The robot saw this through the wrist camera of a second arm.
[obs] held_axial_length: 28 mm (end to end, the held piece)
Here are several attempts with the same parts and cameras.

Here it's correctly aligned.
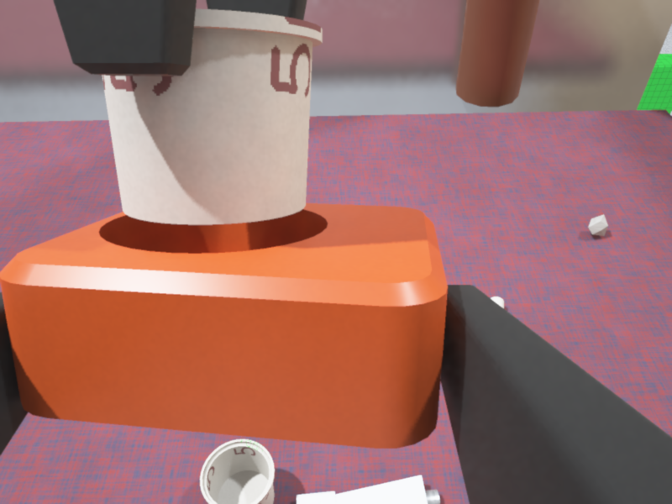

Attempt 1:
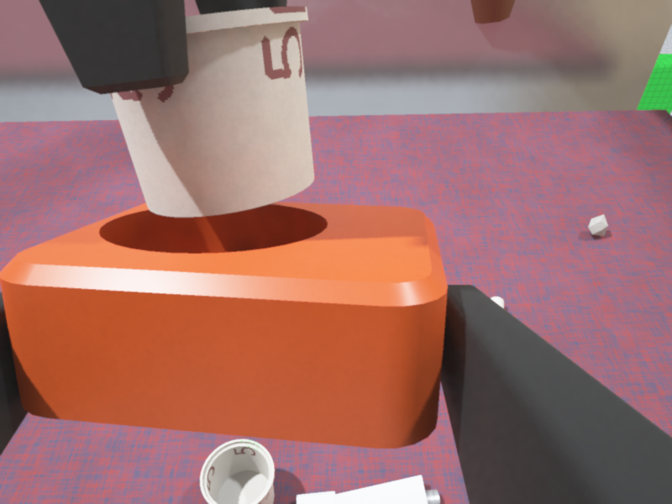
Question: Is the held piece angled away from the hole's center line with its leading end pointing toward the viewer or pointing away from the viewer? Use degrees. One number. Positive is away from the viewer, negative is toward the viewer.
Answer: 5
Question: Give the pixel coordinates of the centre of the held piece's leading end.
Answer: [232, 188]
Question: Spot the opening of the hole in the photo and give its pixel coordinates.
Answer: [218, 223]
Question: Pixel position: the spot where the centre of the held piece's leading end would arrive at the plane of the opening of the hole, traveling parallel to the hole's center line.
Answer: [233, 214]
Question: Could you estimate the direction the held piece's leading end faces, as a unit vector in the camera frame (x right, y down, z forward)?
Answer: [0.12, 0.92, 0.38]
